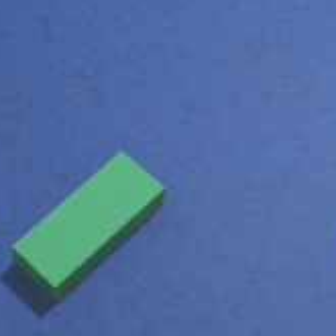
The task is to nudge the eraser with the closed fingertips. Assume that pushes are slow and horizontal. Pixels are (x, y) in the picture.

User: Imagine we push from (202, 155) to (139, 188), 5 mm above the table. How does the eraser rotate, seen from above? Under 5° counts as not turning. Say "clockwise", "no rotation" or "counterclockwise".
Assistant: no rotation
